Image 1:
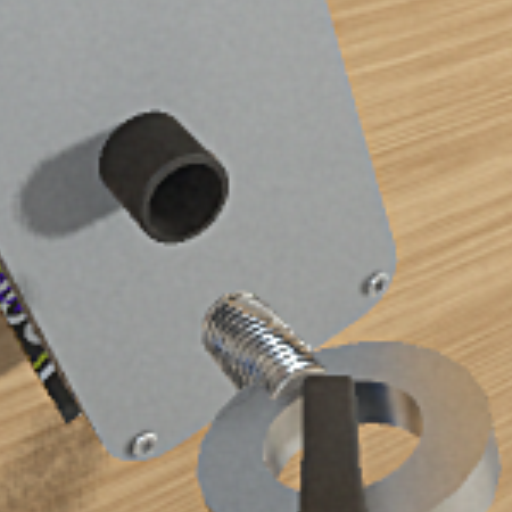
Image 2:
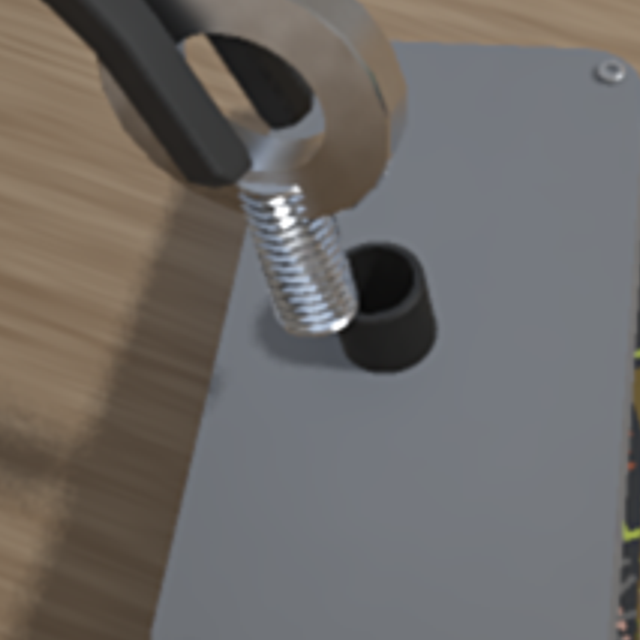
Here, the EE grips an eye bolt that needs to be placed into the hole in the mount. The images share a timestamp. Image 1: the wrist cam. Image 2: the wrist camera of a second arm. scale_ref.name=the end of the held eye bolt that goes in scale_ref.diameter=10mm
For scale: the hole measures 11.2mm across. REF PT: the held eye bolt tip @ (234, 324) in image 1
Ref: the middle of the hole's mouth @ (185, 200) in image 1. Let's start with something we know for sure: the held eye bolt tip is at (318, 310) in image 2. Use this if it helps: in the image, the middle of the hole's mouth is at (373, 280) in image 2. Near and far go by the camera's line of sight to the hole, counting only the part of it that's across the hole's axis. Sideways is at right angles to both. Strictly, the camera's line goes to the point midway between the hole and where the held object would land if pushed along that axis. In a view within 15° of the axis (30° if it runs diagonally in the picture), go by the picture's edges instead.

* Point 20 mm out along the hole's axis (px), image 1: (261, 282)
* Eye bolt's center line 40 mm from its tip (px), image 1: (381, 494)
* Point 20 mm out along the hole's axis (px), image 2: (345, 186)
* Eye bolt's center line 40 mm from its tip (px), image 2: (236, 28)
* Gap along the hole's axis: 11.5 mm
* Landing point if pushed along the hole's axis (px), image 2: (336, 360)
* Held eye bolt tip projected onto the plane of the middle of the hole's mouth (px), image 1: (194, 277)

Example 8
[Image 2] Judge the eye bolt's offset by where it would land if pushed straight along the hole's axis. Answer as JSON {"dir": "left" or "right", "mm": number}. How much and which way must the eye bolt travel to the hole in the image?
{"dir": "right", "mm": 7.7}

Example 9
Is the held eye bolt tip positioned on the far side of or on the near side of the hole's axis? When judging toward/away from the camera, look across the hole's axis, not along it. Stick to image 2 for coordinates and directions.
Near side

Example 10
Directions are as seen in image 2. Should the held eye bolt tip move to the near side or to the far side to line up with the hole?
Far side

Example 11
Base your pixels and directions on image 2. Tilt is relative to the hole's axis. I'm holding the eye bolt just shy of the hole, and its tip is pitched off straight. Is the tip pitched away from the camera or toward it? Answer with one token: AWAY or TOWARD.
TOWARD

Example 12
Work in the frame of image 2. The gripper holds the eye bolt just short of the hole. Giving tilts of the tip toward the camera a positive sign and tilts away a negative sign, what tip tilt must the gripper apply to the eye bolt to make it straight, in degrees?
-13°
